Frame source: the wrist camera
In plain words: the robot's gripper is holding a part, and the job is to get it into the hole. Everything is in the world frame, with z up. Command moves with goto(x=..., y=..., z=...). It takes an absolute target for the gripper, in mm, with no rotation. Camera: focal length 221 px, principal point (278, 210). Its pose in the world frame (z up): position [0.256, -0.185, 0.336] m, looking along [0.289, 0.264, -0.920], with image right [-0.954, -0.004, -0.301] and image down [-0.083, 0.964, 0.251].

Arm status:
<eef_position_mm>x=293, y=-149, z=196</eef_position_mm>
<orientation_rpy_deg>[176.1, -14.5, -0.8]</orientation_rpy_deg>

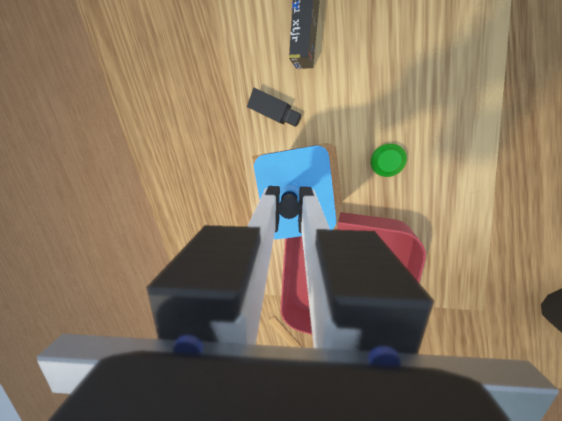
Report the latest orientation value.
[176.1, -14.5, -0.8]

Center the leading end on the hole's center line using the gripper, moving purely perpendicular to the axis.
goto(x=293, y=-149, z=196)

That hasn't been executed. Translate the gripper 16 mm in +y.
goto(x=293, y=-133, z=196)
